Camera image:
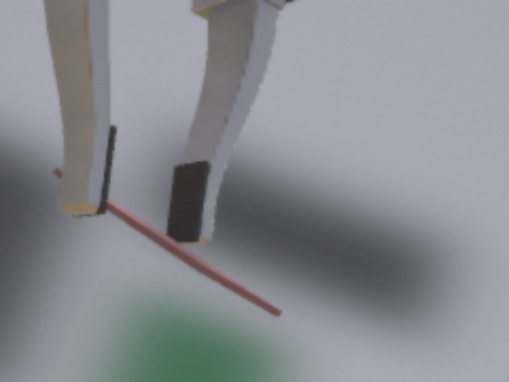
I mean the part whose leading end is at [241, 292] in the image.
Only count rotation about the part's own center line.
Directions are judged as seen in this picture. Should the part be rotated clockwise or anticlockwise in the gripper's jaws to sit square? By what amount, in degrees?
anticlockwise, 11.6 deg
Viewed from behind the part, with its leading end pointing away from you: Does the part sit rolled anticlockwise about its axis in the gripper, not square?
yes
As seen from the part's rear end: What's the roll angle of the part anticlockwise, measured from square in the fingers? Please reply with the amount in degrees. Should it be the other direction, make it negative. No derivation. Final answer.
11.6
